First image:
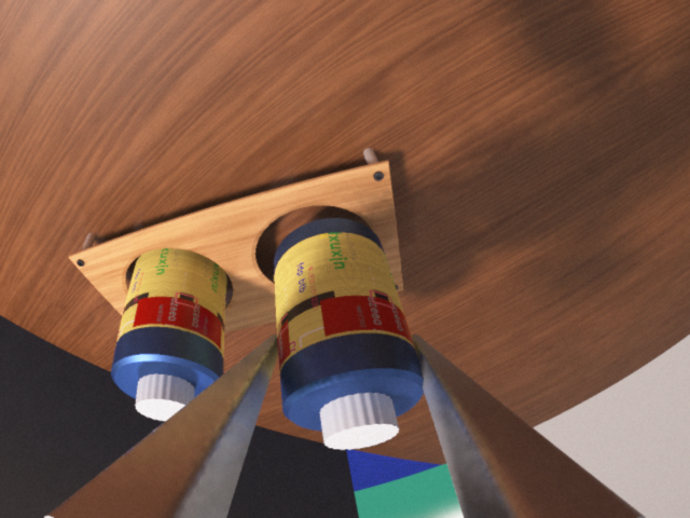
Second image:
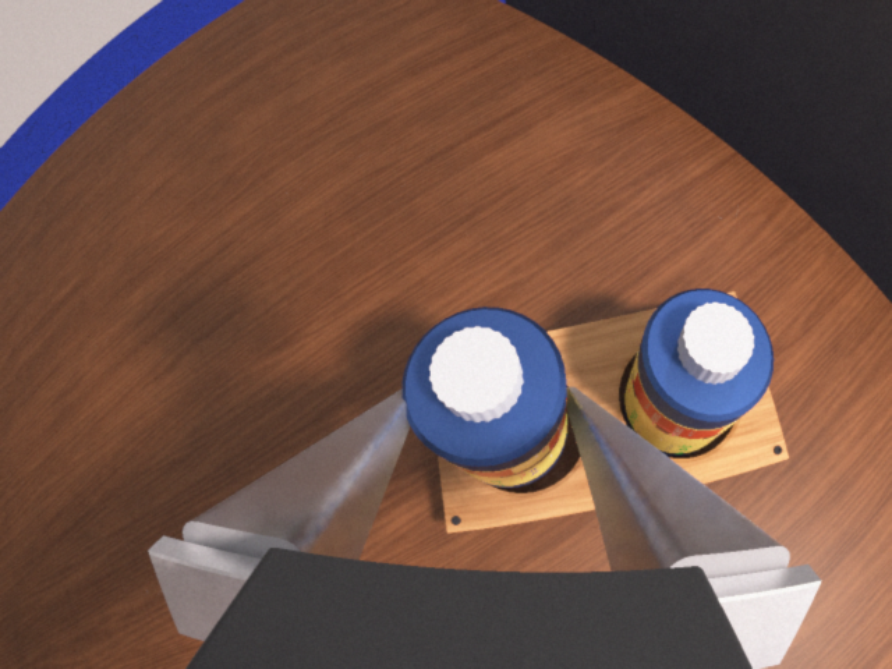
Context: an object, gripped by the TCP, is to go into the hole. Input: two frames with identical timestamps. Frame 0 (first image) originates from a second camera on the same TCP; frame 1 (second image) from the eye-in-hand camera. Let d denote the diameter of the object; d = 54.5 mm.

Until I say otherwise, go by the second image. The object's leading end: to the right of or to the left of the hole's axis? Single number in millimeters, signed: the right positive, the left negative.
-5.8
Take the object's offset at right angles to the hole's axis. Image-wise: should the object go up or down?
Up
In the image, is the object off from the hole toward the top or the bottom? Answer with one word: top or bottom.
bottom
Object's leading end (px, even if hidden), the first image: (328, 258)
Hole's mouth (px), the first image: (316, 255)
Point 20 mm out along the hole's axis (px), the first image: (321, 284)
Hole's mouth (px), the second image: (522, 429)
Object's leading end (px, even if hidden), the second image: (509, 431)
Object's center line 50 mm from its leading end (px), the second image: (494, 404)
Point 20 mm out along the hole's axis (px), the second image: (518, 419)
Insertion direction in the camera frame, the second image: [0.24, 0.40, 0.88]
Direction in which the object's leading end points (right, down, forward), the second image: [0.24, 0.39, 0.89]
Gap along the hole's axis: 5.4 mm
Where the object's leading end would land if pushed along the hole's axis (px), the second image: (510, 433)
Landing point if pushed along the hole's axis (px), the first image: (327, 250)
